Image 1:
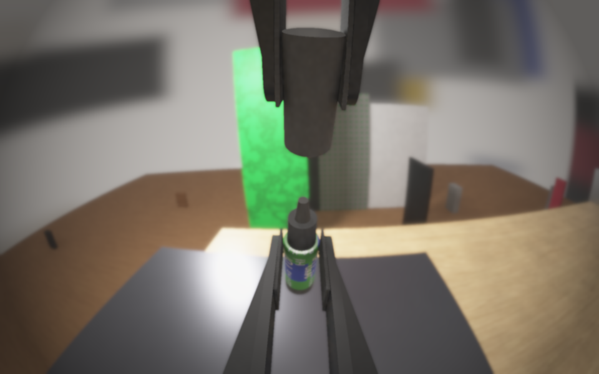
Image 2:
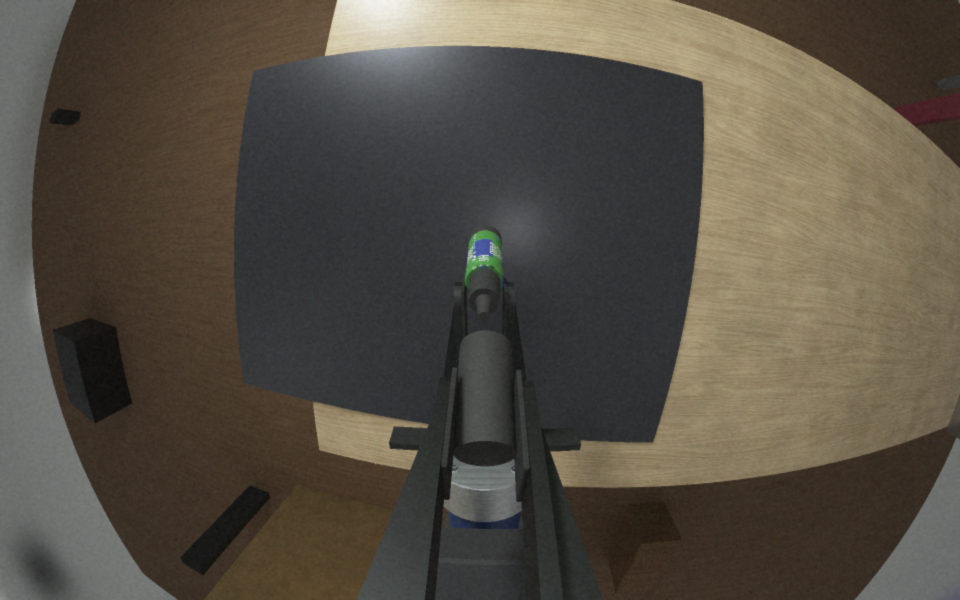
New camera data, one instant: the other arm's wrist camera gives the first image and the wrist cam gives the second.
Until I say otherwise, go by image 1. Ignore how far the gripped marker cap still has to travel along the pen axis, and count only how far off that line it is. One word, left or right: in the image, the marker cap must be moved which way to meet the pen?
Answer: left
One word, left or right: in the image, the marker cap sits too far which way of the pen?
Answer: right
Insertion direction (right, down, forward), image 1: [-0.02, 0.77, 0.64]
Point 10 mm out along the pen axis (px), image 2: (483, 332)
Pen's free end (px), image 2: (483, 316)
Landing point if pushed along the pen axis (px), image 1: (305, 192)
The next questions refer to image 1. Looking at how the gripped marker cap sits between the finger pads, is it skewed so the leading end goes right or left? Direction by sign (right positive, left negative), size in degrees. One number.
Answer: -1
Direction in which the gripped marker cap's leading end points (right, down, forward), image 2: [0.01, -0.66, 0.75]
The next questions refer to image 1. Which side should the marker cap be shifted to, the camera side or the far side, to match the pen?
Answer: The camera side, 4.2 mm.
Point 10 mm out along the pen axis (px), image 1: (304, 180)
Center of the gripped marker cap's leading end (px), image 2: (485, 347)
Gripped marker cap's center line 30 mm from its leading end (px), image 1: (312, 58)
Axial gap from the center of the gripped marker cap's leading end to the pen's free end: 23.5 mm
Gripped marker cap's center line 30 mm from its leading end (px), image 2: (485, 428)
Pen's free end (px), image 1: (303, 199)
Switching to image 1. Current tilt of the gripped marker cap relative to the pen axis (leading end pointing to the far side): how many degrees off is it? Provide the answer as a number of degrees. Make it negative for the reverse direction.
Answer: +8
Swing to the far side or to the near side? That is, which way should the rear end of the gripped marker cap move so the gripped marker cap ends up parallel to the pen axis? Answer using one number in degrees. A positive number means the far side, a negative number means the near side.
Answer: +8
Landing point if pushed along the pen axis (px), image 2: (486, 307)
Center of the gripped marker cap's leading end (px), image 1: (307, 142)
